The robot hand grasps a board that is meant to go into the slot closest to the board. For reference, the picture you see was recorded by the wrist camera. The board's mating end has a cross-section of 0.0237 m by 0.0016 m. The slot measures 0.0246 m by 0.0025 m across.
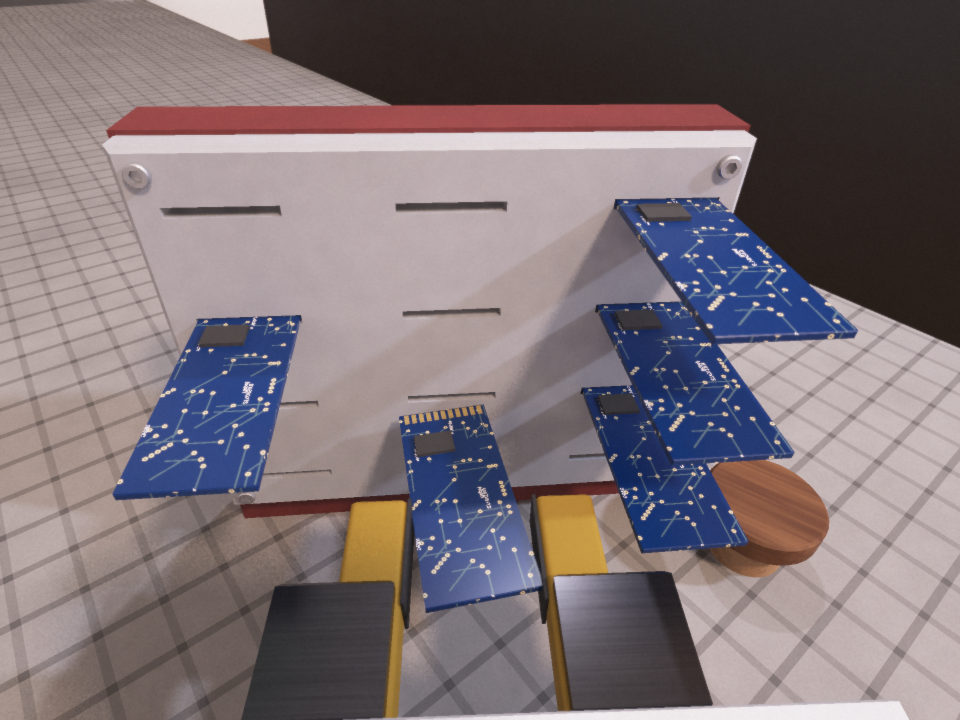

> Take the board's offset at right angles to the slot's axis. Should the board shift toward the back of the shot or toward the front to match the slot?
Toward the front

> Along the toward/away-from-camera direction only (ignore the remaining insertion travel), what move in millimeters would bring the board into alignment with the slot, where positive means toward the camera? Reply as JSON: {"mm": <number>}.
{"mm": 2.5}

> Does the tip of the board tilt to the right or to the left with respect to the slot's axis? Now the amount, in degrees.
6° left

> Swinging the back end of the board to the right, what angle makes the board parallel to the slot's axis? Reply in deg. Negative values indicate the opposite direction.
-6

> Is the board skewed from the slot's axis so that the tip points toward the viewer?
no

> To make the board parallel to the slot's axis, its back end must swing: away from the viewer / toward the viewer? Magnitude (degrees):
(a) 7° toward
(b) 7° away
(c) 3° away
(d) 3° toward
c

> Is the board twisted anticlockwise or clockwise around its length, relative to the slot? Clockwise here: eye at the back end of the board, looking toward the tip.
anticlockwise

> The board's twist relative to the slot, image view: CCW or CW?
CCW

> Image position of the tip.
[441, 411]

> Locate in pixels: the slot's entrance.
[452, 397]

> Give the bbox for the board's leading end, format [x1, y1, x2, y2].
[398, 403, 483, 420]

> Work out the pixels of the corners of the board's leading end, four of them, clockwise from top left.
[398, 415], [483, 403], [483, 408], [399, 420]

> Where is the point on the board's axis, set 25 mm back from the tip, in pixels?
[457, 477]

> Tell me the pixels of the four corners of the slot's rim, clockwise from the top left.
[407, 396], [496, 391], [495, 398], [408, 402]

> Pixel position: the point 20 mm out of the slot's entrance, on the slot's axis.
[457, 450]

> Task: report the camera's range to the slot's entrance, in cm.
16.2 cm

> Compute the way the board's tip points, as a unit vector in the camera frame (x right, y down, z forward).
[-0.19, -0.55, 0.81]

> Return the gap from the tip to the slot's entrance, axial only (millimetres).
2.9

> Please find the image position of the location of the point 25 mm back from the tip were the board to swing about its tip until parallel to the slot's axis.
[447, 482]

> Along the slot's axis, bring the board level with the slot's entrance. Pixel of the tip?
[441, 404]

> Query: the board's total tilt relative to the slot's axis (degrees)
7
